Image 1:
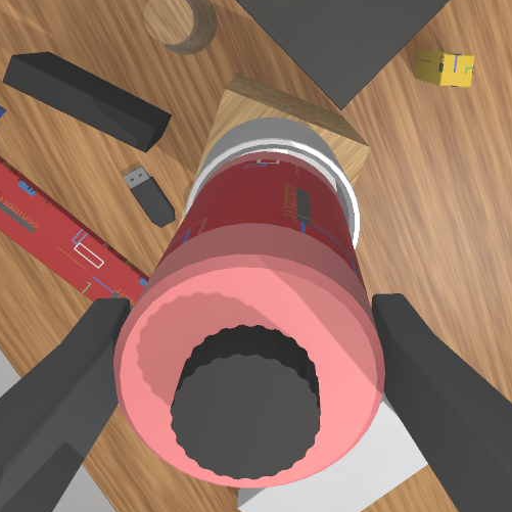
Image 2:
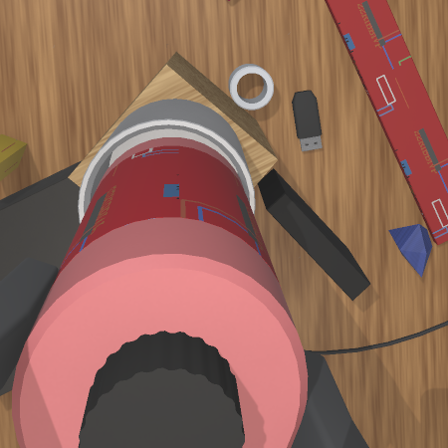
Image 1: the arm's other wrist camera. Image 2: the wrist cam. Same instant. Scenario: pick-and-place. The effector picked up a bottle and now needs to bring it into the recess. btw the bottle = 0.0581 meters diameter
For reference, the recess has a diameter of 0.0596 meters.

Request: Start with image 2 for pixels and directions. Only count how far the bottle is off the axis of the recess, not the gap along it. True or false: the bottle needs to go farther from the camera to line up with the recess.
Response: False

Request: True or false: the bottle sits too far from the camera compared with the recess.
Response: True

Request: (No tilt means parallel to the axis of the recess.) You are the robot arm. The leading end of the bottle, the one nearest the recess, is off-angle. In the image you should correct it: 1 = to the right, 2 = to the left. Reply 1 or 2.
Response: 1

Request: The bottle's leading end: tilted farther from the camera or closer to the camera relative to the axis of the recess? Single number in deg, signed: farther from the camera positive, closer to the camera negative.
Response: 0

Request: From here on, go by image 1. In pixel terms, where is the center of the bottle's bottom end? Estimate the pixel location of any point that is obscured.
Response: [269, 225]

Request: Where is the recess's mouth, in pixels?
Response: [273, 226]

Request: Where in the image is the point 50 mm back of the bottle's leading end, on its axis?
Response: [263, 275]

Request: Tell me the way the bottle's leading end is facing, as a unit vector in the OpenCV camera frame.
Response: [-0.04, -0.37, 0.93]

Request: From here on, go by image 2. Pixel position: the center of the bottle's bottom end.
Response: [171, 210]

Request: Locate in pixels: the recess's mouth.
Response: [167, 206]

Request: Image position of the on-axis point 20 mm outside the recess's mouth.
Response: [164, 224]

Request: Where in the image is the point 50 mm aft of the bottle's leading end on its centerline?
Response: [169, 266]

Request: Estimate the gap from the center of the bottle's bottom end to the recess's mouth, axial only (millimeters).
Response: 1.2 mm

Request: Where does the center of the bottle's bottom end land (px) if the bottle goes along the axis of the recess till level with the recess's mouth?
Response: [171, 209]

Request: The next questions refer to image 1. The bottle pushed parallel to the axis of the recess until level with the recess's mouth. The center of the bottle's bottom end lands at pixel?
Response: [269, 225]
